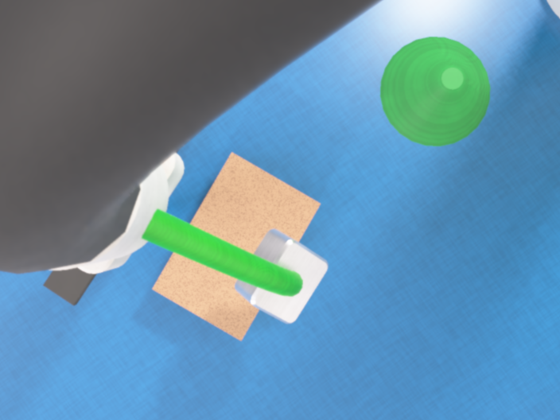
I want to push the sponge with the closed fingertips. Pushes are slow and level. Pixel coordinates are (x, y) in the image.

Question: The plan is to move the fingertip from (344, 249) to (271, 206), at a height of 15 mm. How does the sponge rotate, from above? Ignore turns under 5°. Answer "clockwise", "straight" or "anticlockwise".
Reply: anticlockwise
